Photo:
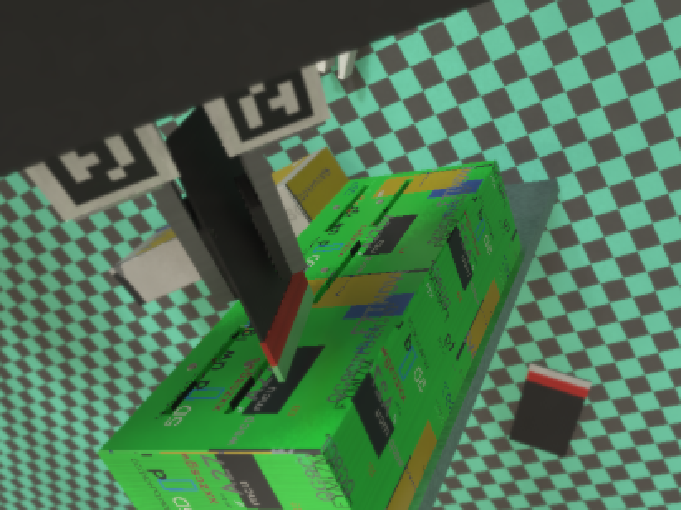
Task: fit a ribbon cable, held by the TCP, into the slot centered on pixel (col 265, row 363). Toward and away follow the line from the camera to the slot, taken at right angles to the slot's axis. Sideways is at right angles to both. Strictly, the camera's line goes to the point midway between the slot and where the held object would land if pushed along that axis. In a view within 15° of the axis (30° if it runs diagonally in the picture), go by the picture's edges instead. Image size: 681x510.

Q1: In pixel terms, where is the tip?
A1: (298, 336)
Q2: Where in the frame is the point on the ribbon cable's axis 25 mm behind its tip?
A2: (252, 237)
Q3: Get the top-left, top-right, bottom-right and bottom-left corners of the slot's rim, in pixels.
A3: (293, 322), (301, 321), (231, 412), (222, 412)
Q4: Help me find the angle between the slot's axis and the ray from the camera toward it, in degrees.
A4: 60.8
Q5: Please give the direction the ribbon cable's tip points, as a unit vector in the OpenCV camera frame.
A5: [0.21, 0.83, 0.52]
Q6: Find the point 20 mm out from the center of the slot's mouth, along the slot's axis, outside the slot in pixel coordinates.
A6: (224, 285)
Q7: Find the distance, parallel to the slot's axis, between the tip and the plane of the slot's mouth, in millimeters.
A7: 2.8 mm
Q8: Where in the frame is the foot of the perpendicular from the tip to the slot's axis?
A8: (259, 353)
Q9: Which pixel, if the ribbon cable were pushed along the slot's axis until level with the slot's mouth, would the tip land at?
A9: (303, 347)
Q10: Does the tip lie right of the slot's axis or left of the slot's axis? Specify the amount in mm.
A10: 8.3 mm right
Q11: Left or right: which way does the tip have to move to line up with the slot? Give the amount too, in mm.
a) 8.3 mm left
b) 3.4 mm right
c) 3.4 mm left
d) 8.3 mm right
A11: a
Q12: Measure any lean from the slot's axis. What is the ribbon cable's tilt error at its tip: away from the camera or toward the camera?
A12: The tip is off by 3.6° away from the camera.
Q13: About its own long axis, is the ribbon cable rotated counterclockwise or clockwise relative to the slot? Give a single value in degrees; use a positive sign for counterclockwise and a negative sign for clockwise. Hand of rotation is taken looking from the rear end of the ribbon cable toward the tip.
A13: +14.5
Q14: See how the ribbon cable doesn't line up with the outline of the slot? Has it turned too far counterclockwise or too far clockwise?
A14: counterclockwise
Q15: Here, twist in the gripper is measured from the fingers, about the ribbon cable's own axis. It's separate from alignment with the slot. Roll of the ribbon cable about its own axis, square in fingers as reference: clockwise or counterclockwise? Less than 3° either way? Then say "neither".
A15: Clockwise
